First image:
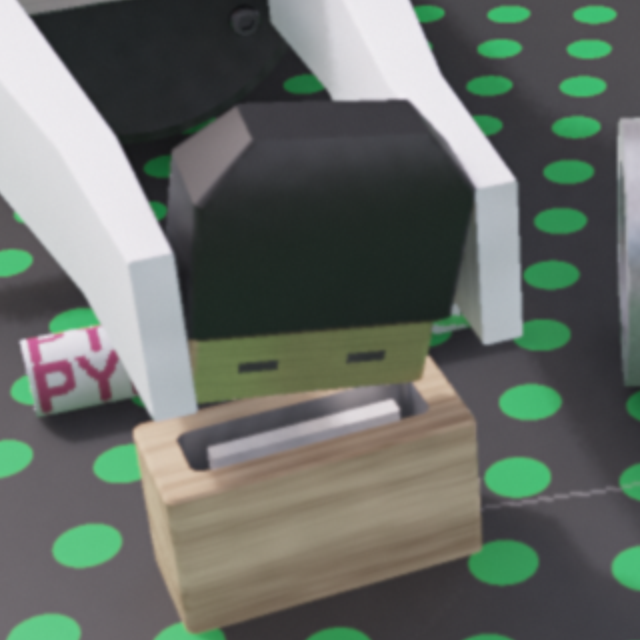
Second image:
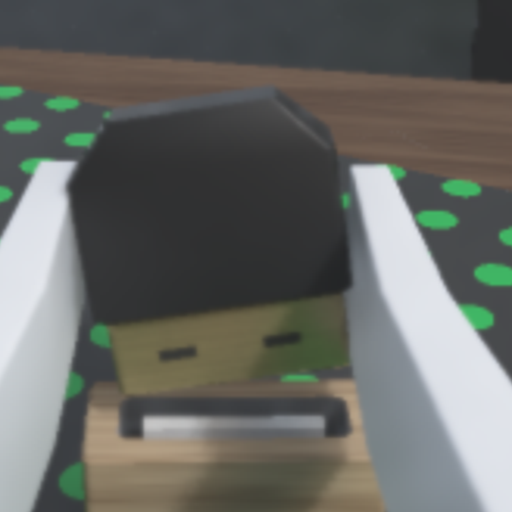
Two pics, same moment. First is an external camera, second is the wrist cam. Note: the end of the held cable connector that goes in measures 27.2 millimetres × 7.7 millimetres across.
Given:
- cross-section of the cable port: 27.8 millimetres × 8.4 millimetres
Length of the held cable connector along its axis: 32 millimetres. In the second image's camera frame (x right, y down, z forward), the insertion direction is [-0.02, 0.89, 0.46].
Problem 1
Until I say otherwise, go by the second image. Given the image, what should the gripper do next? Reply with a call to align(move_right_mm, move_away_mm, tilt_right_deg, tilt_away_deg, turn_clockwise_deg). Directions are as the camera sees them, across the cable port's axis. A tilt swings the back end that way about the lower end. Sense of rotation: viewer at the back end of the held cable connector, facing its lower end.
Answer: align(0.0, -0.2, 10, -9, -2)
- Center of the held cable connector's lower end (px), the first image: (298, 371)
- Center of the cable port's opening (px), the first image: (303, 422)
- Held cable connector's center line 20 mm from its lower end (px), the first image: (319, 220)
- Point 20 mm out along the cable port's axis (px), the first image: (285, 267)
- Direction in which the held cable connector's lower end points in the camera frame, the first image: [-0.17, 0.77, 0.61]
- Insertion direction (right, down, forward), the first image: [0.04, 0.84, 0.54]
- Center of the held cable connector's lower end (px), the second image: (235, 368)
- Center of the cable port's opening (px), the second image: (234, 417)
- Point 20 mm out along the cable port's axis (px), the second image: (238, 272)
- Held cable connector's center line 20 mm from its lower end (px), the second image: (209, 208)
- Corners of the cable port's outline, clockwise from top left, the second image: (120, 397), (345, 396), (354, 437), (116, 439)
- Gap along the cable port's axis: 7.0 mm
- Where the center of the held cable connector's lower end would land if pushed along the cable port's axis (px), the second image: (234, 416)
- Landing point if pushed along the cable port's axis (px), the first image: (304, 423)
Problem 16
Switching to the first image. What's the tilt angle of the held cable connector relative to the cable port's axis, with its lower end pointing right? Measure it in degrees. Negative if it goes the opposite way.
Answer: -11
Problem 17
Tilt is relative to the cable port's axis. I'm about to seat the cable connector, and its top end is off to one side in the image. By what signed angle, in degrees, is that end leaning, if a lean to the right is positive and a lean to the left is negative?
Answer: 11°
